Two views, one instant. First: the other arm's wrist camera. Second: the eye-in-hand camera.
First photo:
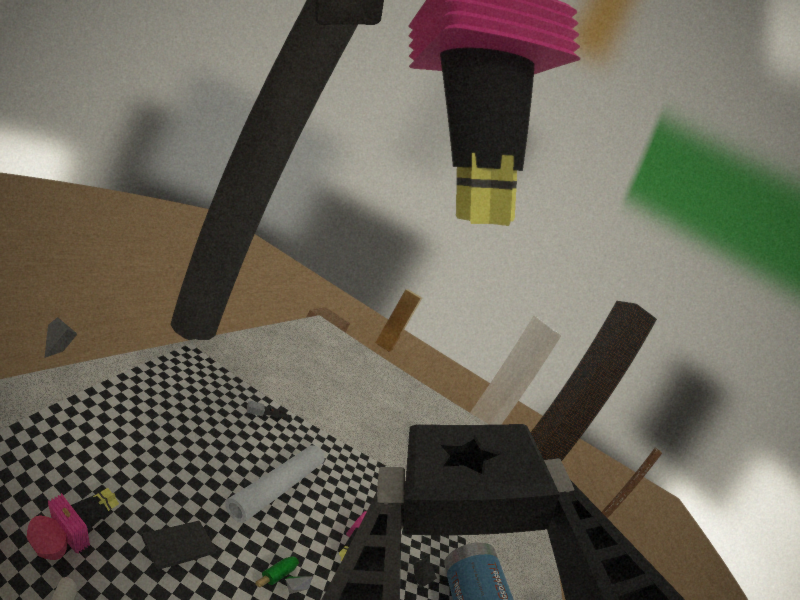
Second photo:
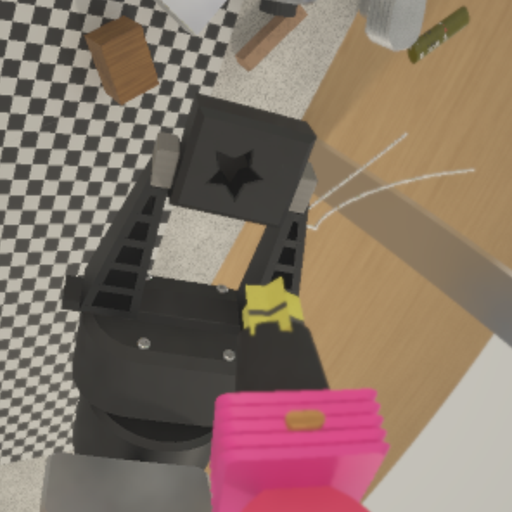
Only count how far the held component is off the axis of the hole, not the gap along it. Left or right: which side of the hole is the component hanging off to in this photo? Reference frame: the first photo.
right

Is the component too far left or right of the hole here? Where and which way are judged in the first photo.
right

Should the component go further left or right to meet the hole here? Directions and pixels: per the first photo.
left

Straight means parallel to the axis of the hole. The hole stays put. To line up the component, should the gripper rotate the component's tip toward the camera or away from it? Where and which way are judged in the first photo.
Rotate the tip 10° toward the camera.

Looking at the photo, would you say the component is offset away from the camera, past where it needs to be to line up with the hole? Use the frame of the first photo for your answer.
No

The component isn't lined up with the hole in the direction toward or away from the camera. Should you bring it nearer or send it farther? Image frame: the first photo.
Farther

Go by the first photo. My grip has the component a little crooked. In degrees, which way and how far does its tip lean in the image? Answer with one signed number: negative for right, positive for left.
2°
